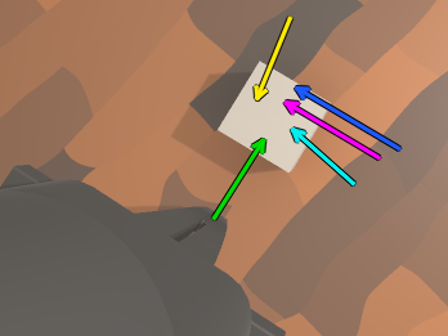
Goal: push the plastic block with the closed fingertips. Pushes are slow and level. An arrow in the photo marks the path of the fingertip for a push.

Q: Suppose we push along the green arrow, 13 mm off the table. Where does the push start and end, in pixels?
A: From (214, 217) to (263, 140)

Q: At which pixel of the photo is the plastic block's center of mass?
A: (277, 117)

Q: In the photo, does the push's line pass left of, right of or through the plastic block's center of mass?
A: Through it

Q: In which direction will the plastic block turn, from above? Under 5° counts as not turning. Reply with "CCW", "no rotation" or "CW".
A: no rotation
